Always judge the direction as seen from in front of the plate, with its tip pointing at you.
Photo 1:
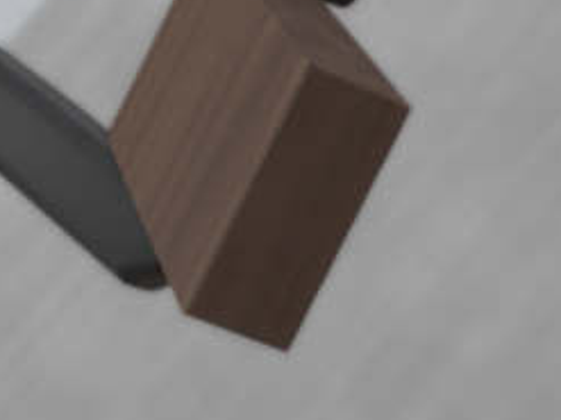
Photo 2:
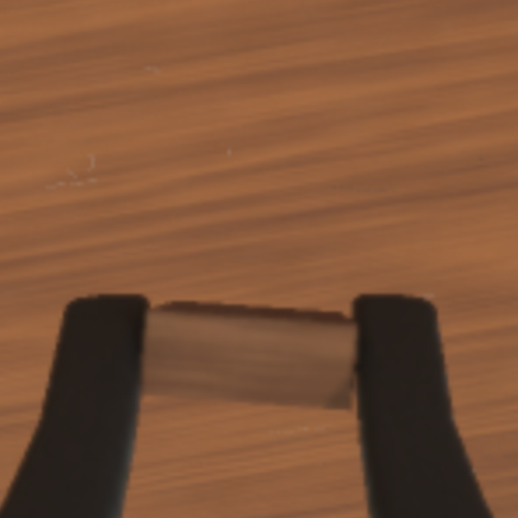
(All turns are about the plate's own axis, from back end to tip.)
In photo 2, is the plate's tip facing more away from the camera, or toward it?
Away

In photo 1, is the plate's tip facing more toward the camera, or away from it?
Toward

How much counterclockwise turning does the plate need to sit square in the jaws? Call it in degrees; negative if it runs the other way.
-4.1
